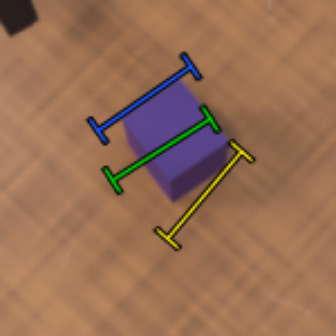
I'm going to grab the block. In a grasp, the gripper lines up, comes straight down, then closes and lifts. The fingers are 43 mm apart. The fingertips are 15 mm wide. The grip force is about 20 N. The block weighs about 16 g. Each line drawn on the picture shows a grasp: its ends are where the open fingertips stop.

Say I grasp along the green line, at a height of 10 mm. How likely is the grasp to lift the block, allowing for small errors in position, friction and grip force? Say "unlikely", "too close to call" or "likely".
likely
